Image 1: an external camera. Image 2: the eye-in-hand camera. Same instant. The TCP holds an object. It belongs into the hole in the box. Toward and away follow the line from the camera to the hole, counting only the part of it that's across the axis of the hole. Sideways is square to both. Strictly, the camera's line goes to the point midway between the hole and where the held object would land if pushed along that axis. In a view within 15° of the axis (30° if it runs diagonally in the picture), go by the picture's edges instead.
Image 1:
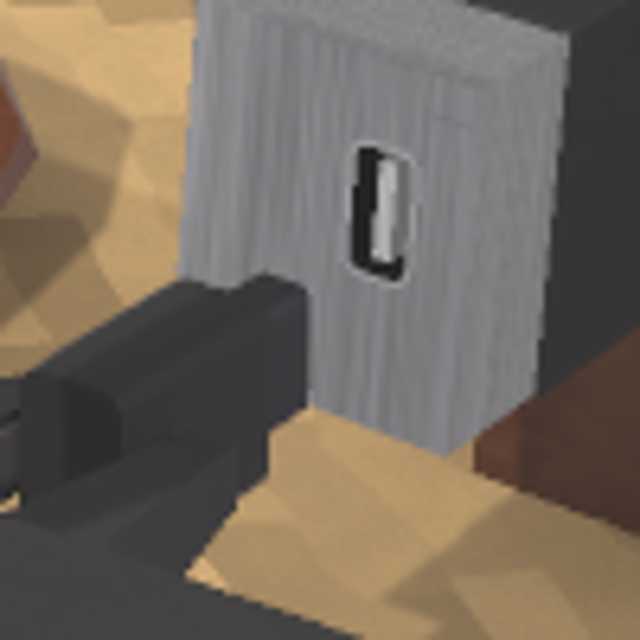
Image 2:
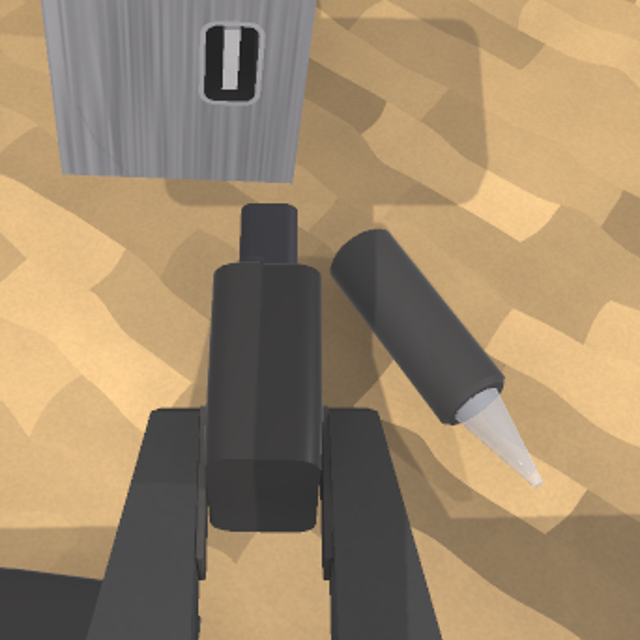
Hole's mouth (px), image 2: (231, 64)
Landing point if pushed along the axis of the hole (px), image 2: (268, 80)
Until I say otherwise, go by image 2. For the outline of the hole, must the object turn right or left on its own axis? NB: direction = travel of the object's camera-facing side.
Right
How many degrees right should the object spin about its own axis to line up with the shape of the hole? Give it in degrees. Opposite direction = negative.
4
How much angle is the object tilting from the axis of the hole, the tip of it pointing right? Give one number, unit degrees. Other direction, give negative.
1
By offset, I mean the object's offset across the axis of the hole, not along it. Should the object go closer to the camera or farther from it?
Closer
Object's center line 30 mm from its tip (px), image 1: (101, 455)
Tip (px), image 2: (269, 236)
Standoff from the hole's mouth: 26.3 mm
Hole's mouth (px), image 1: (380, 213)
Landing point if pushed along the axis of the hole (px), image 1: (421, 251)
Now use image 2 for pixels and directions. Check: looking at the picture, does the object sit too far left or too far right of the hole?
Too far right
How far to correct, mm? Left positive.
5.1 mm
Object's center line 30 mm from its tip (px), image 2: (263, 457)
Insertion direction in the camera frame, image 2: [0.00, -0.84, 0.55]
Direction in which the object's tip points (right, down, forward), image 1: [0.60, -0.26, 0.76]
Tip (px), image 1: (282, 341)
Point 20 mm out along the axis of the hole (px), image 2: (228, 181)
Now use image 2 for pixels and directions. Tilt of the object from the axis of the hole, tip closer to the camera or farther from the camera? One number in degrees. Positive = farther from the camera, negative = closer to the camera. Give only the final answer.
-1
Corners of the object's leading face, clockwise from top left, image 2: (240, 201), (298, 202), (295, 268), (242, 267)
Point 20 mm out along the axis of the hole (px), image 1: (274, 280)
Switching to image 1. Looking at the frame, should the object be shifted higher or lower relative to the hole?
Higher
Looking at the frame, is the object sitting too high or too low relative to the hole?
Too low
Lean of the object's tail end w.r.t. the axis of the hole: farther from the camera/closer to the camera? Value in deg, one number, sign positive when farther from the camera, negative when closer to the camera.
1
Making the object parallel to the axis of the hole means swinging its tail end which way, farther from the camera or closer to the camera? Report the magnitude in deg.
Closer, 1°
